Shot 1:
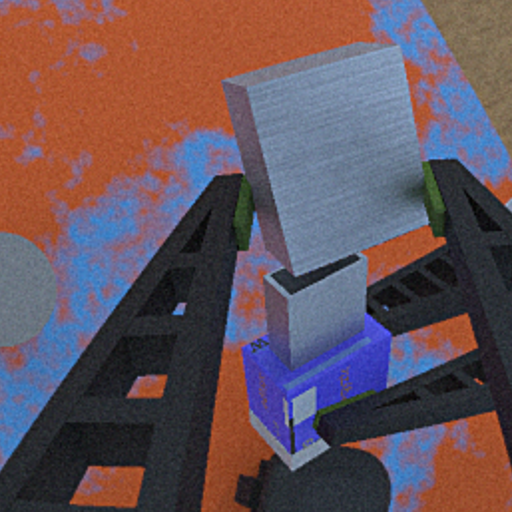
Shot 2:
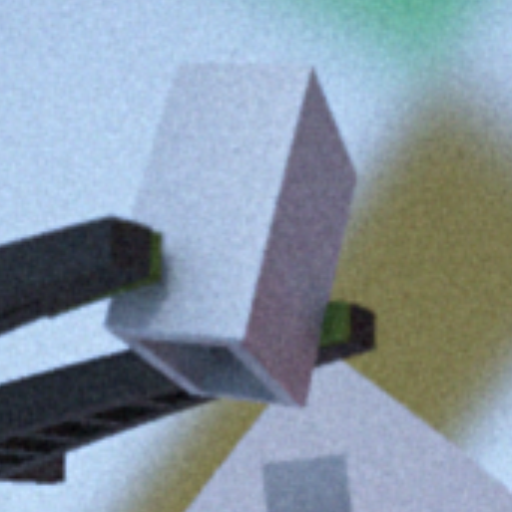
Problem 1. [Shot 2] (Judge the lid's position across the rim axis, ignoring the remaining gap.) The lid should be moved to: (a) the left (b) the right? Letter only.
b
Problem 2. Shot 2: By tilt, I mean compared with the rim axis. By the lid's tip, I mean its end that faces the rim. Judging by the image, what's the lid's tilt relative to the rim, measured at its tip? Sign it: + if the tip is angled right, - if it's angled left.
-18°
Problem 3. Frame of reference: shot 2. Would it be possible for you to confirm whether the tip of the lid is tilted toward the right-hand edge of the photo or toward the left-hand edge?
It is tilted toward the left-hand edge.
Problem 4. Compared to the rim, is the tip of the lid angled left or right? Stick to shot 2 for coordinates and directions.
Left.
